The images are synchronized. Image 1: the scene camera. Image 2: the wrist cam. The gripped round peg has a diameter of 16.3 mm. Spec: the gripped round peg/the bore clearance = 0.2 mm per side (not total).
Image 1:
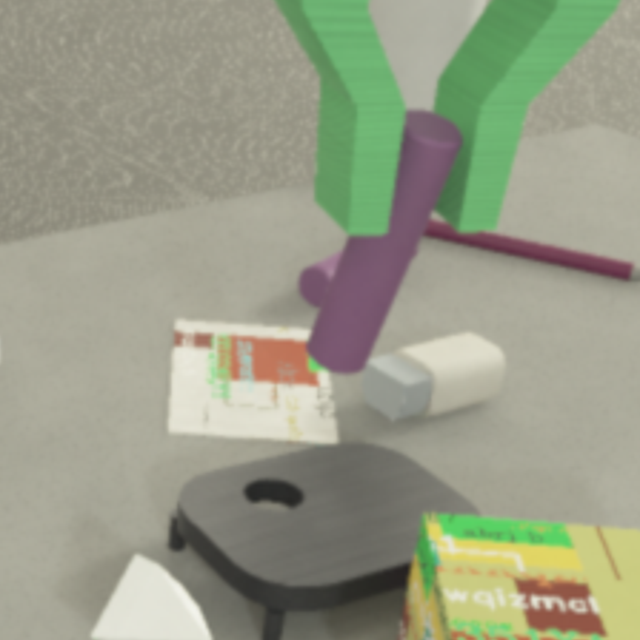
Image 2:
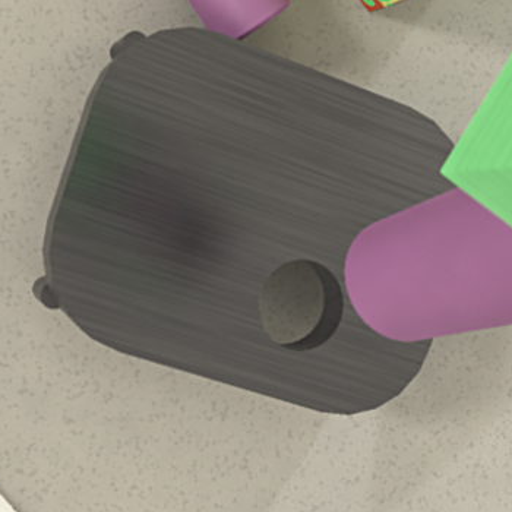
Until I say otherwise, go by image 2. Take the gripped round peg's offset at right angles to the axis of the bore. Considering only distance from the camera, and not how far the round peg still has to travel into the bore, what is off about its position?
It is too close to the camera
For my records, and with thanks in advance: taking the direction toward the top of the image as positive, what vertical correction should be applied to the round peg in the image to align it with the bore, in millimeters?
-7.3 mm
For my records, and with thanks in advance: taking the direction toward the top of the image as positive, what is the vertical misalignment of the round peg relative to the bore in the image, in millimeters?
+7.3 mm
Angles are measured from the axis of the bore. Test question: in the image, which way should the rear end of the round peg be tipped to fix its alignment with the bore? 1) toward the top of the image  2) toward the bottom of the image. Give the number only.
2
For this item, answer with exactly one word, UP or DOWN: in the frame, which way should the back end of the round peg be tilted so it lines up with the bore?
DOWN
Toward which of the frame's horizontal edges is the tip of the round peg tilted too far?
Toward the bottom edge
